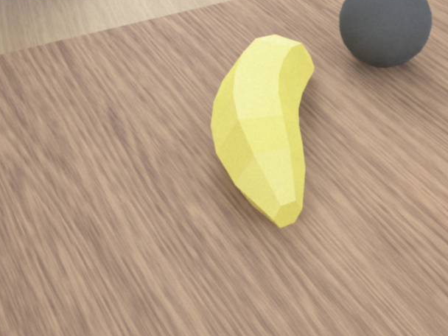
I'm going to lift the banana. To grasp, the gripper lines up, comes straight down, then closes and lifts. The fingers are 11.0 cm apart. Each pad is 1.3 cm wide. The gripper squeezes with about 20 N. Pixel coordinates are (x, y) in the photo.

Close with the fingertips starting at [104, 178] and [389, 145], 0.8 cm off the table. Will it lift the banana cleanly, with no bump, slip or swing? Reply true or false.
true
